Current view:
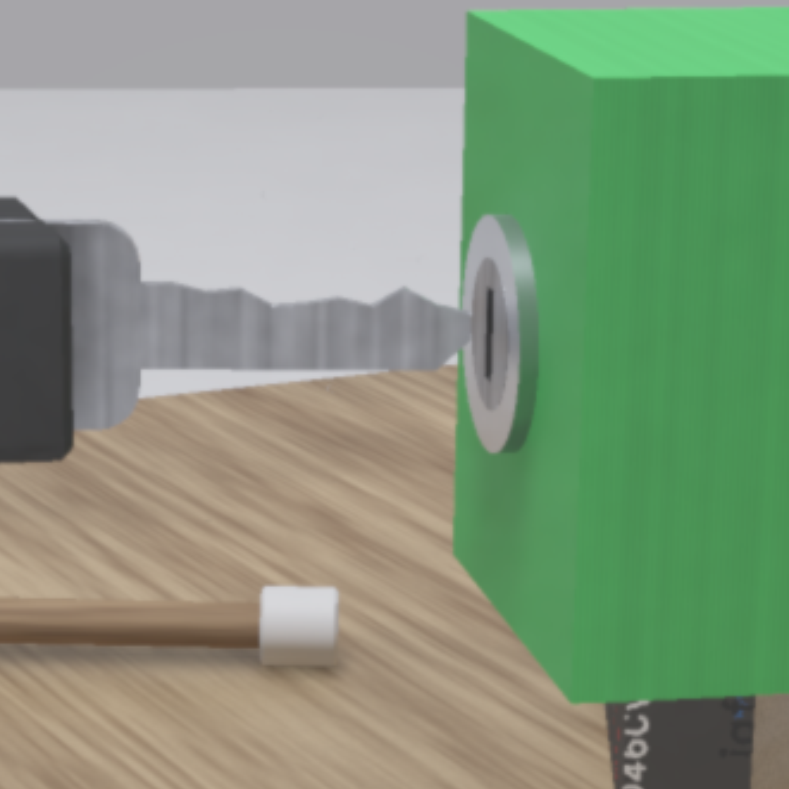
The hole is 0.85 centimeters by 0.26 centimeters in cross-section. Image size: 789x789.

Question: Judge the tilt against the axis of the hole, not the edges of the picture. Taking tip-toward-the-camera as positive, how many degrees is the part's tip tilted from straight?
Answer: 8.3 degrees
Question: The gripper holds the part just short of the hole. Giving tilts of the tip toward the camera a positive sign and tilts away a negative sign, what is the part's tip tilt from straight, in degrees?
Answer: +8.3°
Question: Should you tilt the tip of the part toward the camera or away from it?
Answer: away
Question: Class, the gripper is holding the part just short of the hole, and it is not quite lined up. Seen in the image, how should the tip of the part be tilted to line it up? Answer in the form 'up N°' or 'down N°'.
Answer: up 1.7°
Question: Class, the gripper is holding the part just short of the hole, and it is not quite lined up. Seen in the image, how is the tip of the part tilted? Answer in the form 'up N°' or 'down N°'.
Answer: down 1.7°
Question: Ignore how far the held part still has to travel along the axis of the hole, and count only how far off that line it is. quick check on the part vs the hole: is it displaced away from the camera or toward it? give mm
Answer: away from the camera, 2.7 mm
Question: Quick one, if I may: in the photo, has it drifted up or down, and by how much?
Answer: Up, 0.8 mm
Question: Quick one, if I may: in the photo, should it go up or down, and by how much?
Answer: Down, 0.8 mm
